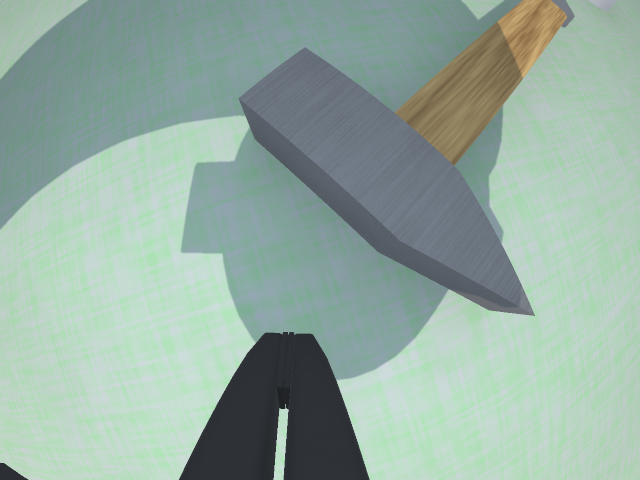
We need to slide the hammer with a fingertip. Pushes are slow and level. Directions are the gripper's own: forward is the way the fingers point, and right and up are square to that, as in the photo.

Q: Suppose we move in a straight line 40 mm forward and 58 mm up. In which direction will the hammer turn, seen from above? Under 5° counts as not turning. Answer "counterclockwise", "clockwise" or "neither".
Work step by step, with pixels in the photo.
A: The push goes from (289, 344) to (295, 103).
In the photo, it goes mostly up.
The center of mass is at (391, 160). Projected to the push's height, it's at (397, 150).
The push's line passes left of the center of mass.
Pushing up, left of the center of mass, turns it clockwise.
Answer: clockwise

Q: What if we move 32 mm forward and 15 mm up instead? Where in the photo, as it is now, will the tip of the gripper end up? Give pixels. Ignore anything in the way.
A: (295, 240)
